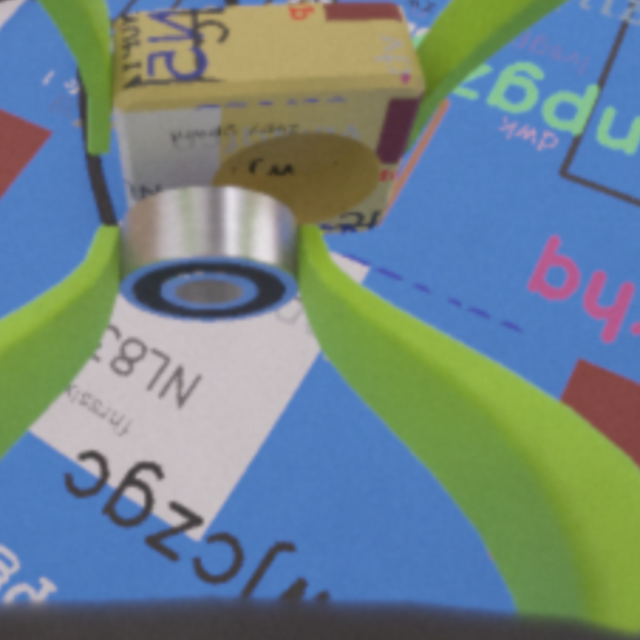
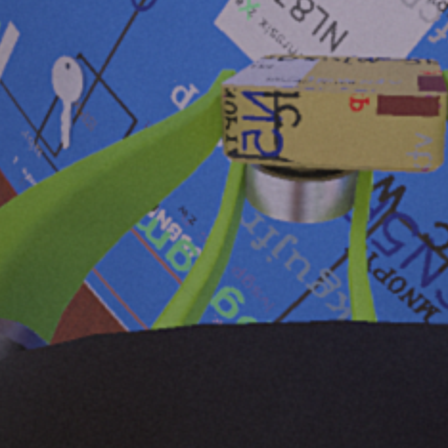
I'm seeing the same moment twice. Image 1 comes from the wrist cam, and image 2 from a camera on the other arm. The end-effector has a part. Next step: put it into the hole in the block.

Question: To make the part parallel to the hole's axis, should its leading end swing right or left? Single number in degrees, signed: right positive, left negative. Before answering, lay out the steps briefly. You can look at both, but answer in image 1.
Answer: Leading end at (208, 228)
10 mm back along its center line: (208, 286)
If it were straight, that would be at (213, 284)
The difference has a component of 5.1 px left
At about 6.5 px/mm, that's 5.1 / 6.5 = 0.8 mm
Its rear end leans asin(0.8 / 10) = 5° that way, so its leading end points right
So: -5

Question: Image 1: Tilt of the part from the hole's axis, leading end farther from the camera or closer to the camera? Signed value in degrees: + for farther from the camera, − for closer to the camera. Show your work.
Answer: Leading end at (208, 228)
10 mm back along its center line: (208, 286)
If it were straight, that would be at (213, 284)
The difference has a component of 1.7 px farther from the camera
At about 2.87 px/mm, that's 1.7 / 2.87 = 0.6 mm
Its rear end leans asin(0.6 / 10) = 3° that way, so its leading end points closer to the camera
So: -3
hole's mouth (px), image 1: (296, 183)
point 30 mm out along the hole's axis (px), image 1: (321, 354)
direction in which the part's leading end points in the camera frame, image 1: [0.00, -0.87, 0.49]
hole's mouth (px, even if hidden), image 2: (363, 135)
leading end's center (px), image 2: (303, 157)
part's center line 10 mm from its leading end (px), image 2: (301, 193)
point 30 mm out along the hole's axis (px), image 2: (360, 246)
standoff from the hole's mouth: 6.7 mm
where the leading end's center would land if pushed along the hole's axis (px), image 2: (303, 131)
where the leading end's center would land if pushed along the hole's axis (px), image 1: (205, 192)
